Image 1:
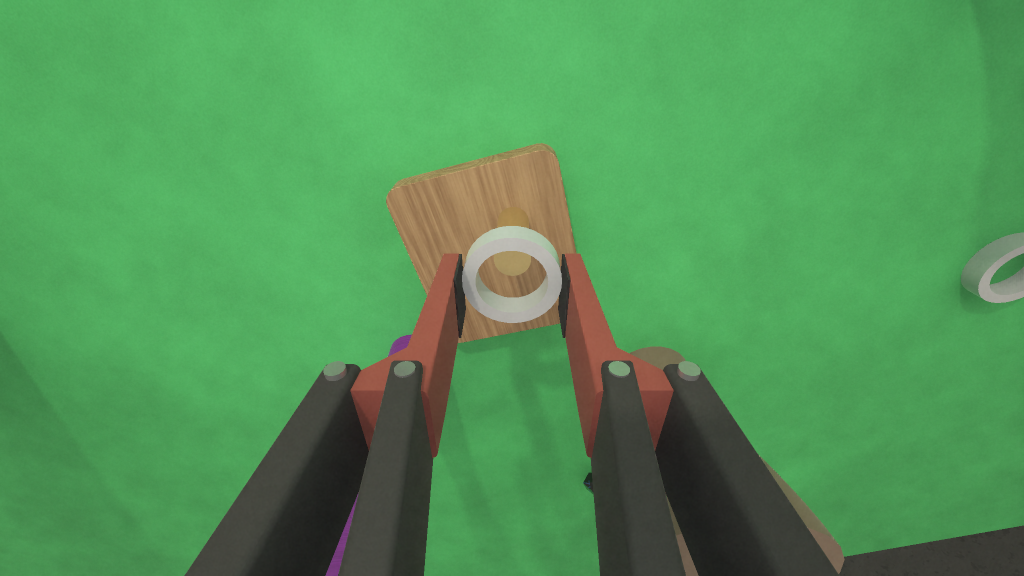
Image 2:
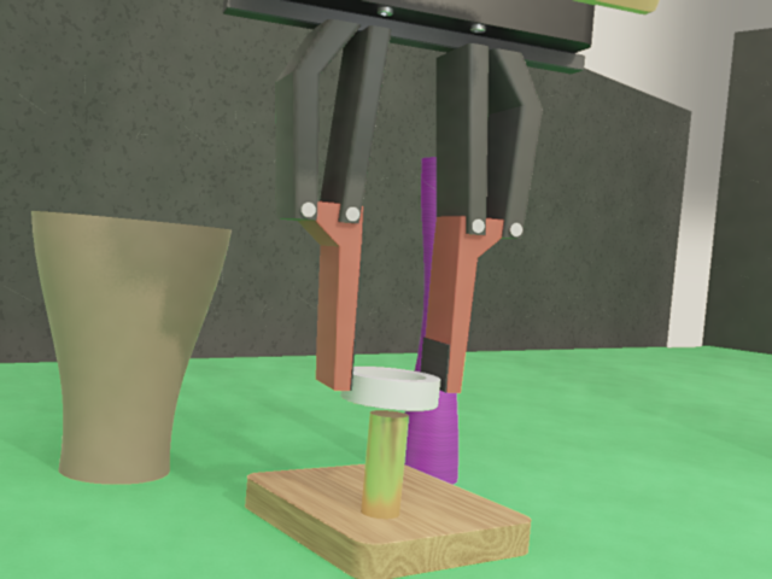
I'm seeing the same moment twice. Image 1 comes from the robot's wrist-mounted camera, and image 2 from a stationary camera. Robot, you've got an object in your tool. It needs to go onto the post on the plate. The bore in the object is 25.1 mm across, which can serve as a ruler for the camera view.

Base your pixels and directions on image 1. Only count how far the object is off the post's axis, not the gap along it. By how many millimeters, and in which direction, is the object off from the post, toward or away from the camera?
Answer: 2 mm away from the camera

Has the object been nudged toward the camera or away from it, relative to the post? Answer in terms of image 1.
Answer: Away from it

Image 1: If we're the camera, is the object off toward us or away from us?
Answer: away from us
